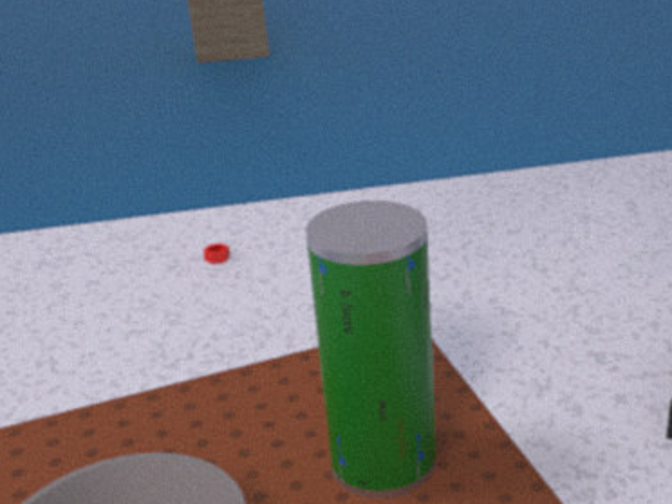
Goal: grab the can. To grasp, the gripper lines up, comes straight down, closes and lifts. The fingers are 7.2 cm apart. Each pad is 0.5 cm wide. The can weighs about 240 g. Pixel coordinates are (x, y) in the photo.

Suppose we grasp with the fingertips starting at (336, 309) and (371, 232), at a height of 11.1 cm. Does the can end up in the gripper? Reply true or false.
true
